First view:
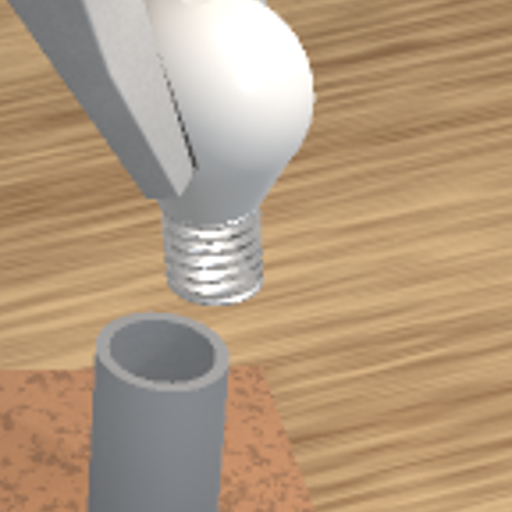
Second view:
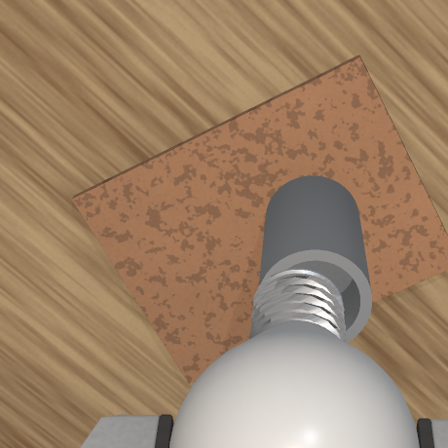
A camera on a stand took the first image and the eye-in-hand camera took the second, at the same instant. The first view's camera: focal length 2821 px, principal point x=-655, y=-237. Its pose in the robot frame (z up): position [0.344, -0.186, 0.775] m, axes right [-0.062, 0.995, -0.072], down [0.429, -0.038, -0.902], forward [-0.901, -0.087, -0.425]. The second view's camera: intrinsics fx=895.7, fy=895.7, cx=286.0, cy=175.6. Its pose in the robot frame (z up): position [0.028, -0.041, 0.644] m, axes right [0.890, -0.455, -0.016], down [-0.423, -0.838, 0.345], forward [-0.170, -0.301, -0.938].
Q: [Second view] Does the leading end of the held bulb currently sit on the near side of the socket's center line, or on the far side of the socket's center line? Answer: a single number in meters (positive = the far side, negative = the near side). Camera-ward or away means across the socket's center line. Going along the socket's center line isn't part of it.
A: -0.0063
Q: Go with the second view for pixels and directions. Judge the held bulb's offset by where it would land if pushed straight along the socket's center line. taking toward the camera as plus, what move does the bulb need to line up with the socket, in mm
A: -6.3 mm
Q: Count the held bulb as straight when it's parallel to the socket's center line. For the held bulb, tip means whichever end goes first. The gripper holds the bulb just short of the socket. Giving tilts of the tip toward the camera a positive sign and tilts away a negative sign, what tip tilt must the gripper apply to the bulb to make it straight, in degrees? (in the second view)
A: -7°
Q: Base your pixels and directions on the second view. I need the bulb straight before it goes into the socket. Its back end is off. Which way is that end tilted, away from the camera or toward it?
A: Away from the camera.
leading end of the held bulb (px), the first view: x=214, y=281
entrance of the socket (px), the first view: x=162, y=350
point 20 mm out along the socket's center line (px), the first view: x=169, y=238
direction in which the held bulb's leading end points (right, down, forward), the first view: [0.16, 0.92, 0.36]
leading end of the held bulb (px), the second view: x=298, y=304
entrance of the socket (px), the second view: x=314, y=302
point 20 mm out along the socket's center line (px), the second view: x=316, y=367
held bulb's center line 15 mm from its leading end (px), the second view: x=296, y=368
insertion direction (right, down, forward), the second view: [0.02, -0.35, 0.94]
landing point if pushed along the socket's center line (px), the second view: x=298, y=267
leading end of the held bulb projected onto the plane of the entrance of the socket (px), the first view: x=210, y=351
